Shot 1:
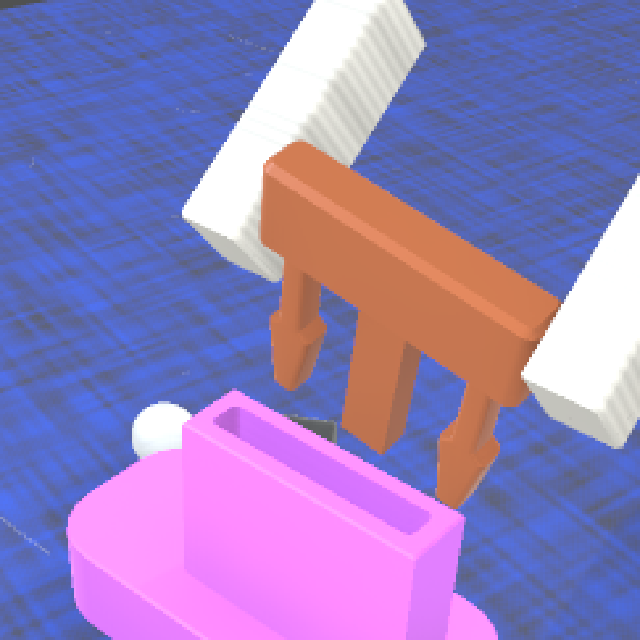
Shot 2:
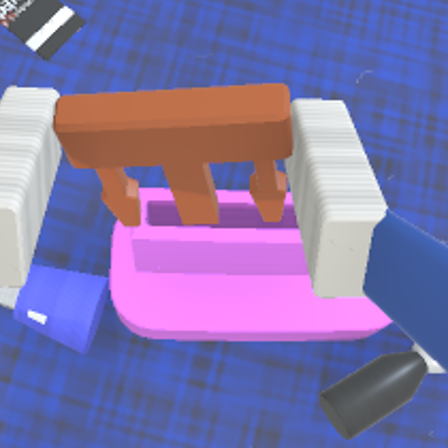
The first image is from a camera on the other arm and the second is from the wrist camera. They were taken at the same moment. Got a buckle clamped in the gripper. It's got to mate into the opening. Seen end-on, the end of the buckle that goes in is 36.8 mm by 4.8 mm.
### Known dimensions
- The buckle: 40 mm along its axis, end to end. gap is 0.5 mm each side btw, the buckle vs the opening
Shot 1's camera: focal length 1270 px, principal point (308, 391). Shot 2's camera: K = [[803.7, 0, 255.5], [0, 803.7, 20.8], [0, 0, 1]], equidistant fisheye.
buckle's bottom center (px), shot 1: (371, 432)
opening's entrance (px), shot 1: (317, 466)
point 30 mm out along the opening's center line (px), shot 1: (327, 294)
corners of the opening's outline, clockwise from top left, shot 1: (209, 421), (235, 403), (435, 515), (410, 537)
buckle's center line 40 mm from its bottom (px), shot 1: (410, 229)
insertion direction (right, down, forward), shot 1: [-0.04, 0.80, 0.60]
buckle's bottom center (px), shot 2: (201, 215)
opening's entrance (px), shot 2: (232, 215)
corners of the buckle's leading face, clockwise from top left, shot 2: (124, 207), (280, 200), (281, 221), (123, 227)
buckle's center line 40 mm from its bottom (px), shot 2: (167, 105)
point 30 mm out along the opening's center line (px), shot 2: (244, 167)
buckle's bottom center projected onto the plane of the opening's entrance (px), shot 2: (199, 226)
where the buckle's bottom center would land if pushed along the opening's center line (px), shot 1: (367, 478)

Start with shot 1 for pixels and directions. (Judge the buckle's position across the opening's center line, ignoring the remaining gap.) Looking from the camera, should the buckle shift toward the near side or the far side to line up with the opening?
Far side

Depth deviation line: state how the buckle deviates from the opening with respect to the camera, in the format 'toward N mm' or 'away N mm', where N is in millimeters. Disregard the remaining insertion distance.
toward 1.9 mm

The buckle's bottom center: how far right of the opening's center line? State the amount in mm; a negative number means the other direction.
7.3

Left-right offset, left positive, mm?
-7.3 mm

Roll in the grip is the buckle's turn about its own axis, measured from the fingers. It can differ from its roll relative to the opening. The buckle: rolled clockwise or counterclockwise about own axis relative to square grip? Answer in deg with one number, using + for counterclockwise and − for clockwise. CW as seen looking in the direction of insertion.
-1

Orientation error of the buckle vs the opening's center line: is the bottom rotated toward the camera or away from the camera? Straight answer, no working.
away

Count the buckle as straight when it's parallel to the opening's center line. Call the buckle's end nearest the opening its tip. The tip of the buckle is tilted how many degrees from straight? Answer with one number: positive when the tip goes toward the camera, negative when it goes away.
-15°

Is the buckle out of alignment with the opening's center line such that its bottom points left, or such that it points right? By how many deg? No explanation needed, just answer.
left, 3 deg

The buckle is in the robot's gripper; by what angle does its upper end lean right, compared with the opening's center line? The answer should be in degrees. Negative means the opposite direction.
3
